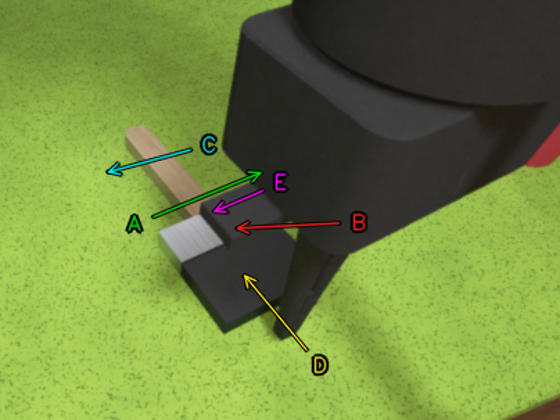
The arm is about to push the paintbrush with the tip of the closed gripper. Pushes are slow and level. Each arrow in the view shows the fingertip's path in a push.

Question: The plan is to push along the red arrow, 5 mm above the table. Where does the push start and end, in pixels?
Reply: From (339, 223) to (237, 228)

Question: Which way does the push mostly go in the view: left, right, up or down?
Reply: left

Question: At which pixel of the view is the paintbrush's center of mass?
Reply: (213, 228)

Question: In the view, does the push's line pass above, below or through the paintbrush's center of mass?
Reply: Through it

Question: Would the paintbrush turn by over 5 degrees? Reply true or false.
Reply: false
